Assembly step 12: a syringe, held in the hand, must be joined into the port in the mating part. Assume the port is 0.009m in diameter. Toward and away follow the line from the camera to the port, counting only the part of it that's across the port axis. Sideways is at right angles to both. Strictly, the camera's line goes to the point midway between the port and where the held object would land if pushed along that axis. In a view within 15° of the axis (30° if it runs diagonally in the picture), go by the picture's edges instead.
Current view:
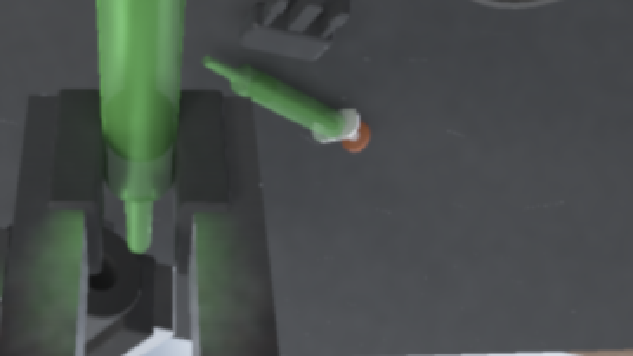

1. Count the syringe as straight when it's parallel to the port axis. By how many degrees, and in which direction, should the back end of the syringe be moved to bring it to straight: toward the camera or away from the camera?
9°, away from the camera

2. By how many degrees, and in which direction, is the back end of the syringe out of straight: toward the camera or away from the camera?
9°, toward the camera

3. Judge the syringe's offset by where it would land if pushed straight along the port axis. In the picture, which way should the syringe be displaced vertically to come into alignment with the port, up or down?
Up

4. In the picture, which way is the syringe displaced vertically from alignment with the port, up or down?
Down

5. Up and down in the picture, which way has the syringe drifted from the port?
Down

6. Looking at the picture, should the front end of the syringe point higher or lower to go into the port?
higher

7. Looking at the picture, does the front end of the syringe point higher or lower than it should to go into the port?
lower
